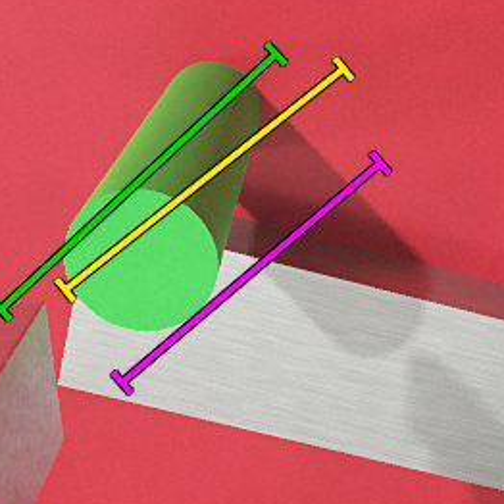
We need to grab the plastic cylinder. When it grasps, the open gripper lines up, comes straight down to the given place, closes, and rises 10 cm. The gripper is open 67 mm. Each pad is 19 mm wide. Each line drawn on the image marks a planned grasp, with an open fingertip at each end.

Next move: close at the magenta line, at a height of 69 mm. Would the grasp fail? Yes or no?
Yes
